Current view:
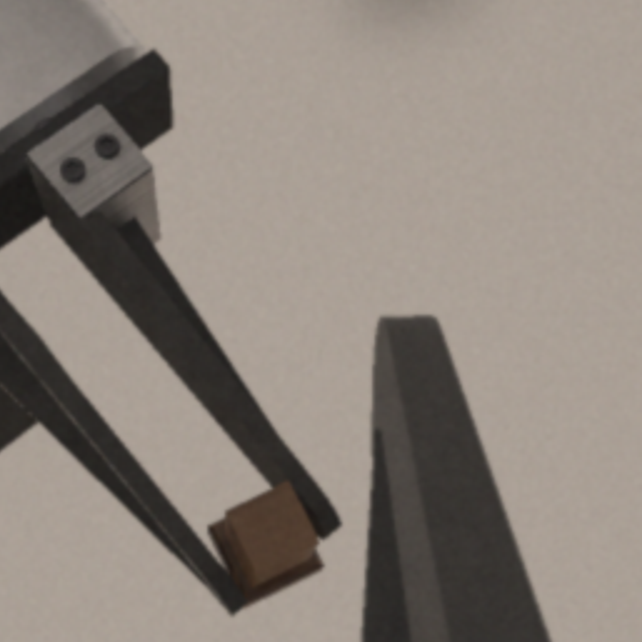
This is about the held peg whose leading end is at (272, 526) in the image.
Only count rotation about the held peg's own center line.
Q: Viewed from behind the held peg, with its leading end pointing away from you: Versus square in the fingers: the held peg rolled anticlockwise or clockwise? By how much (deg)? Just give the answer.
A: Anticlockwise, 13.2°
